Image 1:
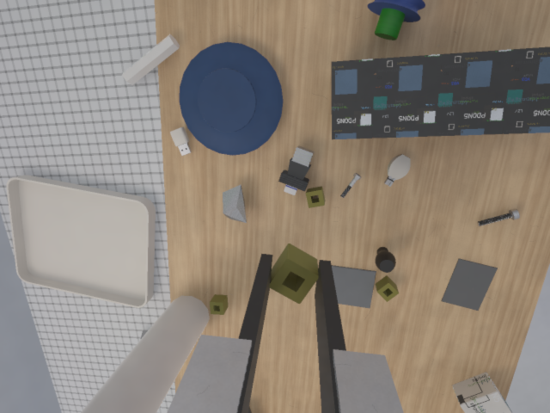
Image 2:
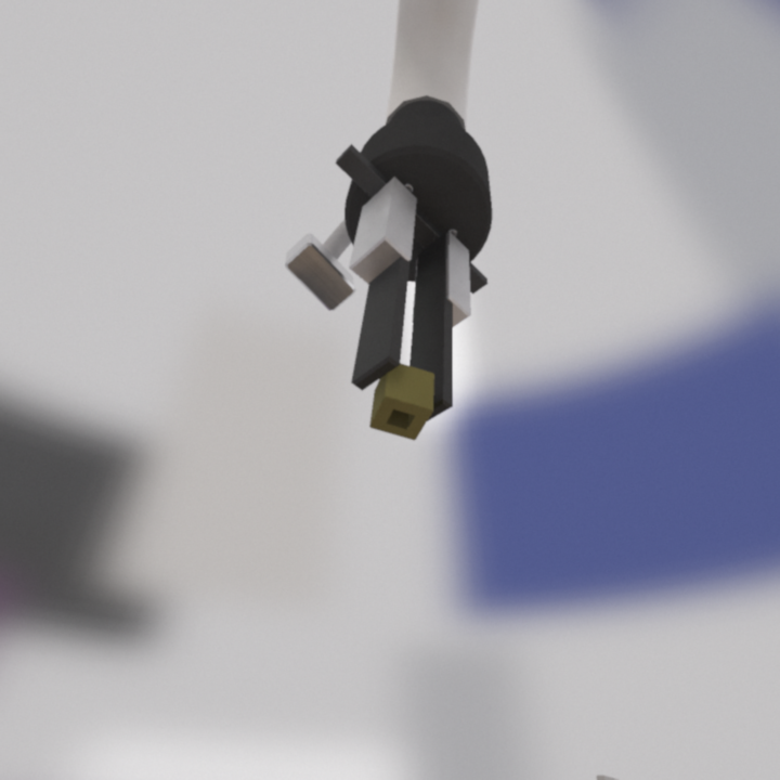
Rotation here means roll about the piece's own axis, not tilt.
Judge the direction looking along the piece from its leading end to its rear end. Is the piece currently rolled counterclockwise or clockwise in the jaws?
Counterclockwise
